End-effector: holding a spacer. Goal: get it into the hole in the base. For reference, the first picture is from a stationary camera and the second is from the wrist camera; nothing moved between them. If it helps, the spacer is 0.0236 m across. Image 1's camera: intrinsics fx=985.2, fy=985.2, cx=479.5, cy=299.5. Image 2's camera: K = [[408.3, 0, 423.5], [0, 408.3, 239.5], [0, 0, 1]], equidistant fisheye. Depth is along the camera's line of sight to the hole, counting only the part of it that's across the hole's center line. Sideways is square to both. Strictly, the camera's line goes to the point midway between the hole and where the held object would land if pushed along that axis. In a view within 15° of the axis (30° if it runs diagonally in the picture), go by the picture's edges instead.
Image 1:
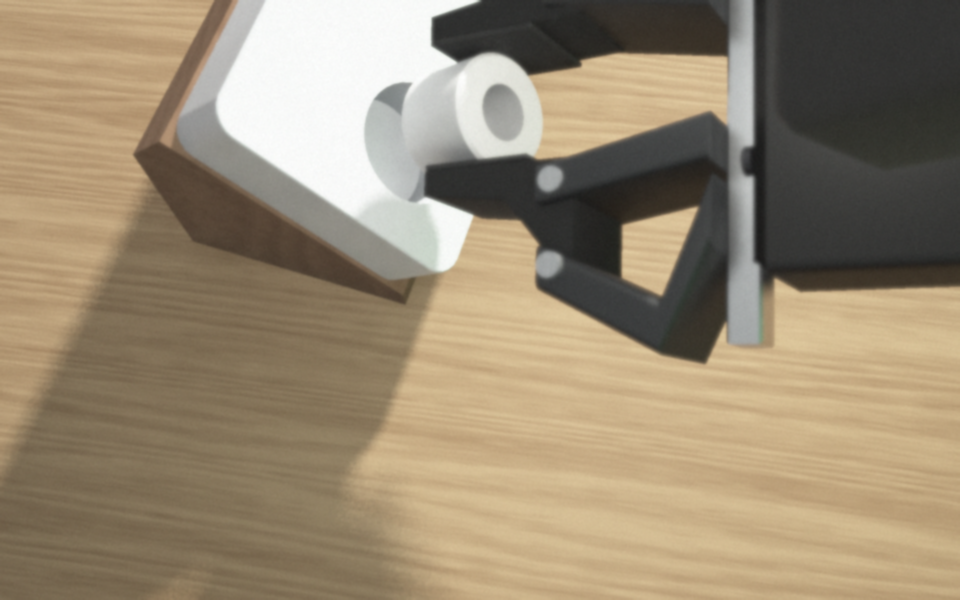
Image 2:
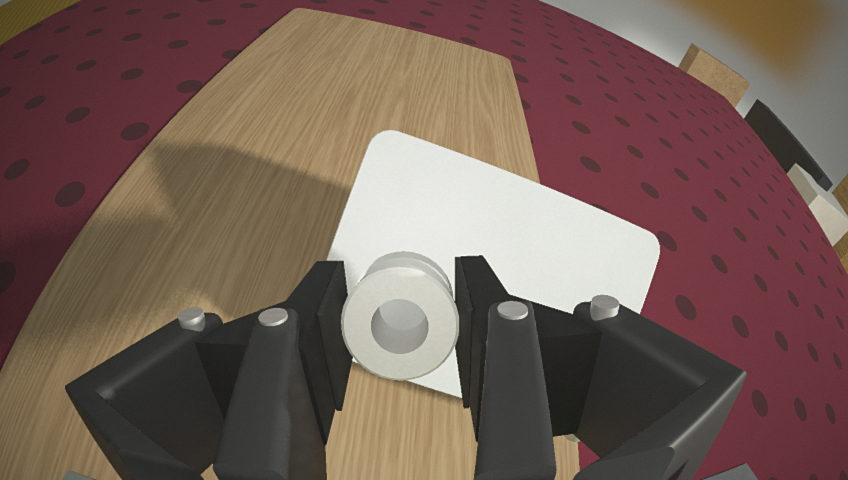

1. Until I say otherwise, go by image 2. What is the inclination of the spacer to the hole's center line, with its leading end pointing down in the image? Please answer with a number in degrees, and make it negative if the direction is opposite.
-3
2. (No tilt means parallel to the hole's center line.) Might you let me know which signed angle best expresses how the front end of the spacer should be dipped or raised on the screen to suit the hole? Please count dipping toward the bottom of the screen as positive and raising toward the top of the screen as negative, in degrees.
+3°
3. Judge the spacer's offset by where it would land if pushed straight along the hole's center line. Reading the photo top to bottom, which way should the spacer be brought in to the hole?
Toward the bottom
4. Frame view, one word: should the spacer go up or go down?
down
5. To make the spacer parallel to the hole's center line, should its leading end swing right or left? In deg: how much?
0°
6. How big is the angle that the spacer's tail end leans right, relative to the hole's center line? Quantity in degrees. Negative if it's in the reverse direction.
0
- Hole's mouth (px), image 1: (414, 142)
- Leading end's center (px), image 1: (446, 129)
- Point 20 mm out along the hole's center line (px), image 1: (473, 123)
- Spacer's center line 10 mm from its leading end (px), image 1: (479, 119)
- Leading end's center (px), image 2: (403, 306)
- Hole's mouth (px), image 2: (403, 301)
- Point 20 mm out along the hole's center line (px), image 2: (400, 316)
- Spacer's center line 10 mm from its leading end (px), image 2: (401, 317)
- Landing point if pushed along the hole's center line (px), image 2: (404, 298)
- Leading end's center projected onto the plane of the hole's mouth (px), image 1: (412, 140)
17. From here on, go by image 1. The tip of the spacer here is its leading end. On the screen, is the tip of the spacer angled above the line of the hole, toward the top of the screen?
Yes
